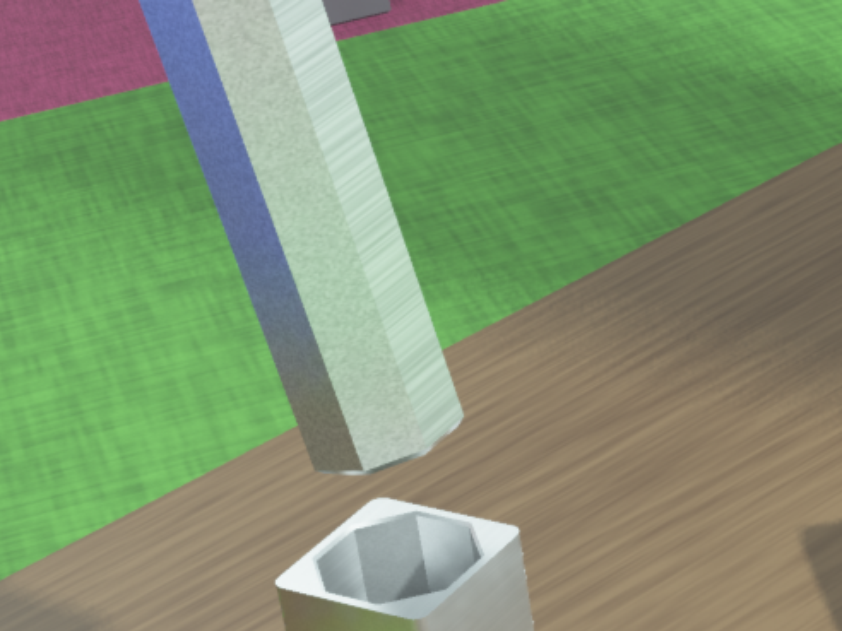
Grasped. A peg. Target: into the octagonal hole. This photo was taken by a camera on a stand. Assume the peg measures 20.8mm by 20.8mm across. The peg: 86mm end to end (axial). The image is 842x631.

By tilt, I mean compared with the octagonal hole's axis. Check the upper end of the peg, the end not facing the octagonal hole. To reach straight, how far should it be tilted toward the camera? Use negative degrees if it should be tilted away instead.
6°
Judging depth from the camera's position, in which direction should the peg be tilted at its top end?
Toward the camera's position
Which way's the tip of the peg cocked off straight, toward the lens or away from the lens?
Toward
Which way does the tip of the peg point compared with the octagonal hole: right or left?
Right
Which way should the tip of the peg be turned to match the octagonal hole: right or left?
Left
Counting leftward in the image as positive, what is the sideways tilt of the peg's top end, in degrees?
9°
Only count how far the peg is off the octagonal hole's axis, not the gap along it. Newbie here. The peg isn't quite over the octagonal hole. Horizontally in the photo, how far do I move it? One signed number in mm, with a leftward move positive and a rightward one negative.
+1.5 mm
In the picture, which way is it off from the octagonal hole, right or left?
right
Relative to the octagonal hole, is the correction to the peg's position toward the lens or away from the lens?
Toward the lens
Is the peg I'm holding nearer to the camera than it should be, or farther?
It's farther than it should be.
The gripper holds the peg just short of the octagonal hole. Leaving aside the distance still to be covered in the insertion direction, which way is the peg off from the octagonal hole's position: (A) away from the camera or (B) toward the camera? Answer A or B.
A
